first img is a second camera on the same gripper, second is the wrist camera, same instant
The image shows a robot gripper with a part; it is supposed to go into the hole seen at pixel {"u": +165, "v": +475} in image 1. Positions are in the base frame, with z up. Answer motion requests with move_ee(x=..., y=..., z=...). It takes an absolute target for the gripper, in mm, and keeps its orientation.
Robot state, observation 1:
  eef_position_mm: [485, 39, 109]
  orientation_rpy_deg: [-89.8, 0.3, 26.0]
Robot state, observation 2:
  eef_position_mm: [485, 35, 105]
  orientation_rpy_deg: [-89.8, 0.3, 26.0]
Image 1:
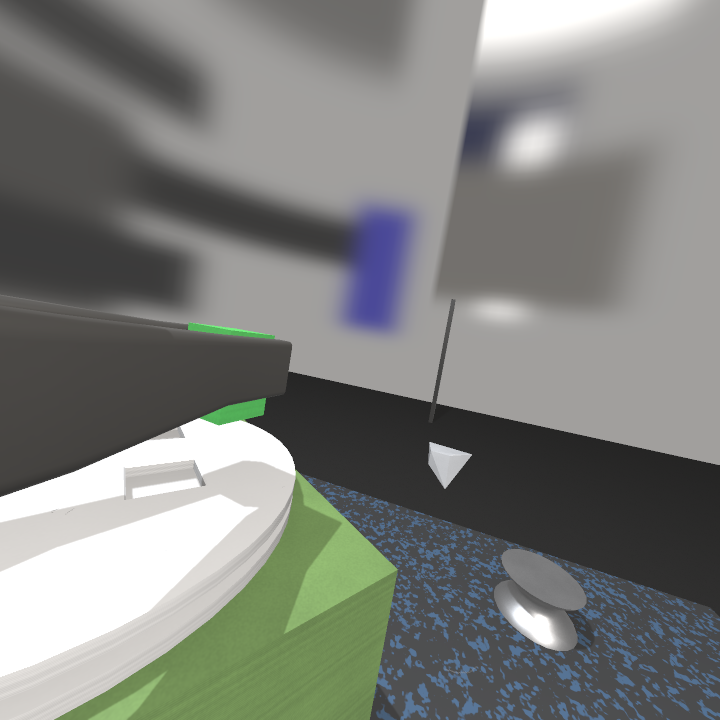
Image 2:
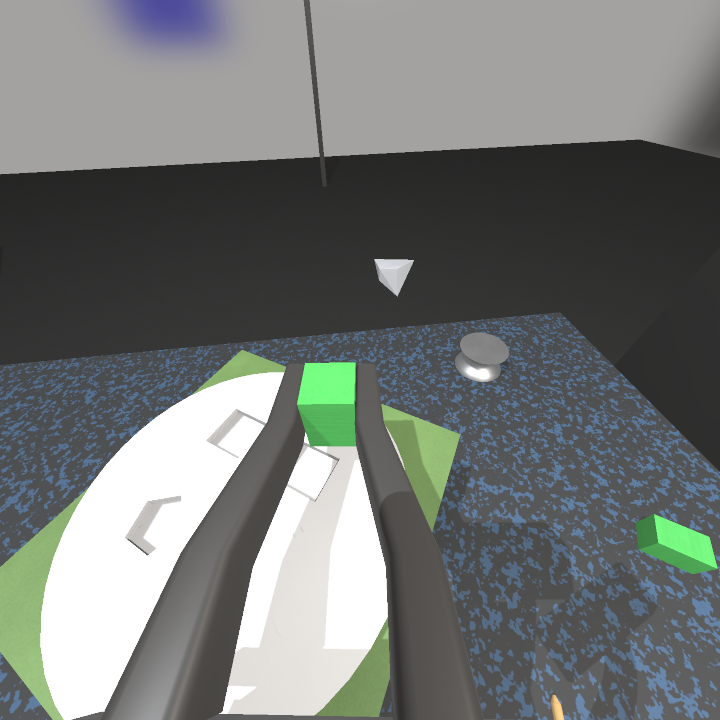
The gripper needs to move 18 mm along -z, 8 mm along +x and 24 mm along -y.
move_ee(x=493, y=11, z=87)

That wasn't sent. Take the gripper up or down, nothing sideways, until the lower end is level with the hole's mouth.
move_ee(x=485, y=35, z=79)

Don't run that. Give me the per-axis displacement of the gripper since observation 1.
[0, -4, -4]
